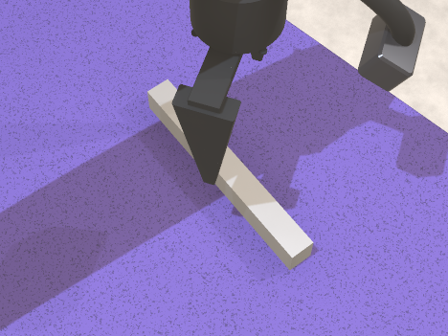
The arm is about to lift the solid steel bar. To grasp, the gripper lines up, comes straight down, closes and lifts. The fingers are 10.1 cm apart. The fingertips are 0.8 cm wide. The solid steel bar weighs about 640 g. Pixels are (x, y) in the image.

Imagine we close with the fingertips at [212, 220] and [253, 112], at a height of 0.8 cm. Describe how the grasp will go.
It slips out of the fingers as they lift.
